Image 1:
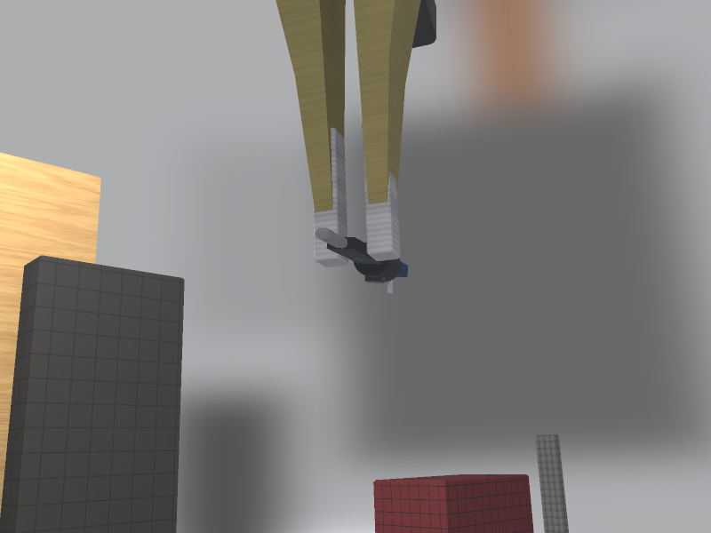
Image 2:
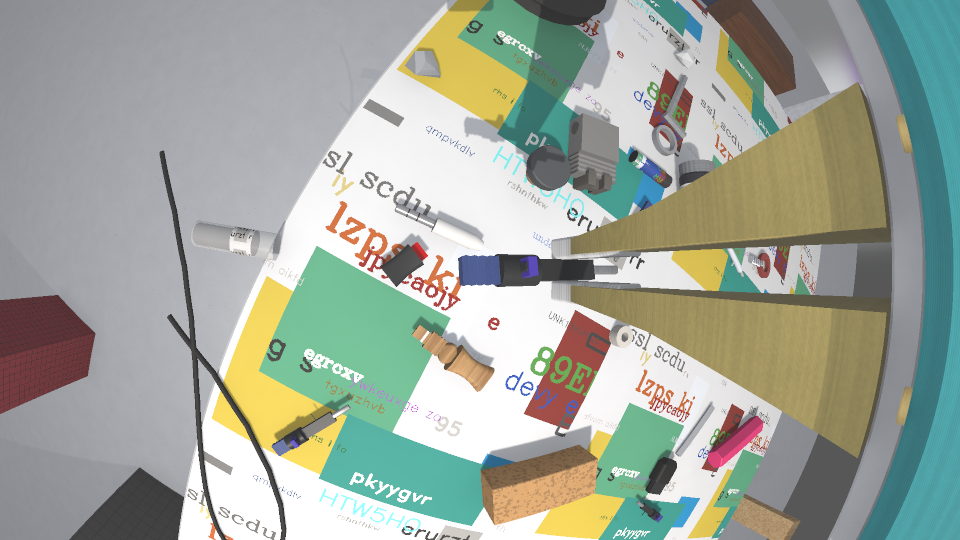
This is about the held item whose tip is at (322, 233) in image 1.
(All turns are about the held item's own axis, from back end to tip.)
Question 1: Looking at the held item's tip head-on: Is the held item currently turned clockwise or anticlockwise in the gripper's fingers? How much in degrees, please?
9° clockwise
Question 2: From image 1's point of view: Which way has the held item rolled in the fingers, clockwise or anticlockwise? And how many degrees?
9° clockwise
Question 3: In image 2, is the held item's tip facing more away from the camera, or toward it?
Away
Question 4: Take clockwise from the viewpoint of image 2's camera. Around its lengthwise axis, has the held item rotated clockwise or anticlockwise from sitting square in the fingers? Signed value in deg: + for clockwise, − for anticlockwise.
-9
